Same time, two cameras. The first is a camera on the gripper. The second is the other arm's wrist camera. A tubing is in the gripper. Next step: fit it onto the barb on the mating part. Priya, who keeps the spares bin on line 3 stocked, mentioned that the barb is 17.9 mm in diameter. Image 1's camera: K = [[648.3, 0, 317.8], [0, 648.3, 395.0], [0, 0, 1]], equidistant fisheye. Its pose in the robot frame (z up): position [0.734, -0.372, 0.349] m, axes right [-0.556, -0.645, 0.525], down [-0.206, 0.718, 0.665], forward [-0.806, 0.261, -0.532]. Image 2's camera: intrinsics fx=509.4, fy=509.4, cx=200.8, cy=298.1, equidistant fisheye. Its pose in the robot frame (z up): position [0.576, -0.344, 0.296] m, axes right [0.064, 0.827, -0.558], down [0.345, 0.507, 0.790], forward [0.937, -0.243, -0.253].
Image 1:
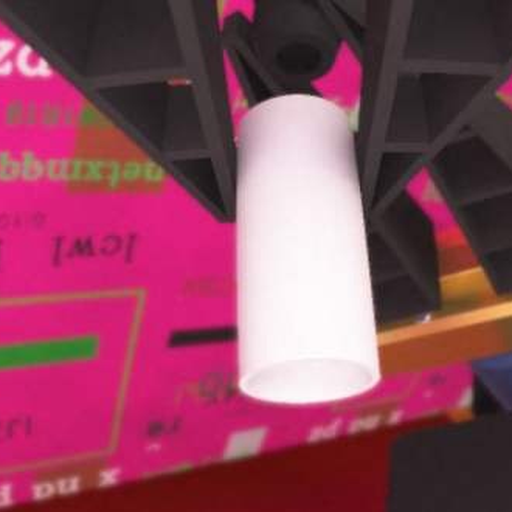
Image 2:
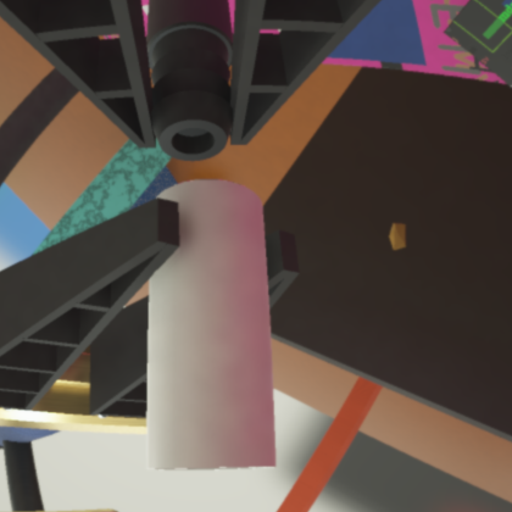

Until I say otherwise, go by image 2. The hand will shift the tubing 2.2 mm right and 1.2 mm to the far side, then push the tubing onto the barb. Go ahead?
No. That move goes the wrong way. Move the tubing 2.2 mm left and 1.2 mm to the far side. Then slide it straight on.
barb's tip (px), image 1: (298, 59)
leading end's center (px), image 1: (294, 132)
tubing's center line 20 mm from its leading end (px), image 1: (300, 226)
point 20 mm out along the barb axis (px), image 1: (302, 138)
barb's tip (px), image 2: (193, 141)
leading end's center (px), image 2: (207, 208)
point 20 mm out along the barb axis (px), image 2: (195, 226)
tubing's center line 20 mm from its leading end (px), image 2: (209, 310)
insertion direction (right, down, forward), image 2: [-0.03, -0.94, 0.35]
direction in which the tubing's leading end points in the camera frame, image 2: [-0.01, -0.94, 0.34]
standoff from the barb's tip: 16.9 mm
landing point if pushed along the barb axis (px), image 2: (203, 137)
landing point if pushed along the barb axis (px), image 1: (292, 67)
